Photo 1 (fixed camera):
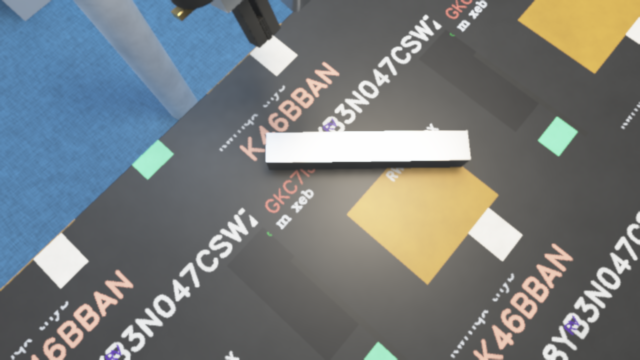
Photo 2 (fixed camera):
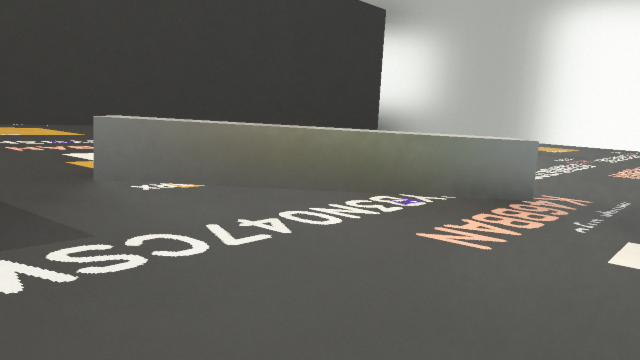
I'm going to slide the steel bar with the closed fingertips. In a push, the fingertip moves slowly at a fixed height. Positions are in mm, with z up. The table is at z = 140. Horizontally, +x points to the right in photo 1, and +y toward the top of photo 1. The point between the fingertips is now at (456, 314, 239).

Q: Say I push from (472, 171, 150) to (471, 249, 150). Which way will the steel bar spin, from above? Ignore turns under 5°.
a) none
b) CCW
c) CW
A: c
